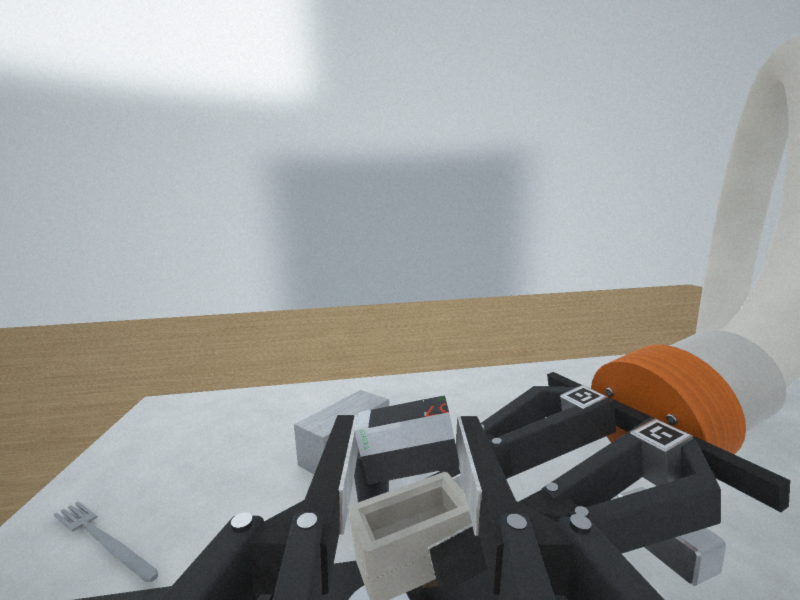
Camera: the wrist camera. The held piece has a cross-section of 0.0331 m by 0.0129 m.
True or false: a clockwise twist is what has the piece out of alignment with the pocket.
True
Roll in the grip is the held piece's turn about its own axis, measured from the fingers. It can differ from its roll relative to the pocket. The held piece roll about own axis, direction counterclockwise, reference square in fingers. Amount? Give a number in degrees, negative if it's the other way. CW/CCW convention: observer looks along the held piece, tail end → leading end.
0
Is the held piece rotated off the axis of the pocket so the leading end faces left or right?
right
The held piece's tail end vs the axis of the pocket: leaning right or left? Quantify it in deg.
left, 6°
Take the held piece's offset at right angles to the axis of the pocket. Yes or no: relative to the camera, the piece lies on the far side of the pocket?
No
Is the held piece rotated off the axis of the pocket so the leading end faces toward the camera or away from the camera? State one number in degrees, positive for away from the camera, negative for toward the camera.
-1
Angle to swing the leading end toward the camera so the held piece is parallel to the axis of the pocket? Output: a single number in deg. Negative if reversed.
-1
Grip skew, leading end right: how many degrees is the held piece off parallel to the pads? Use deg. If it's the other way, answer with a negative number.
13
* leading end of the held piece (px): (413, 465)
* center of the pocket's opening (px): (410, 506)
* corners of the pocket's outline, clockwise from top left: (363, 510), (441, 482), (457, 503), (374, 535)
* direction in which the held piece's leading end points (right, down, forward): [0.21, 0.96, 0.20]
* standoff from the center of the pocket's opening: 23.1 mm
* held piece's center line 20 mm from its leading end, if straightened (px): (408, 415)
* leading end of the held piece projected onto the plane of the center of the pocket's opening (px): (418, 519)
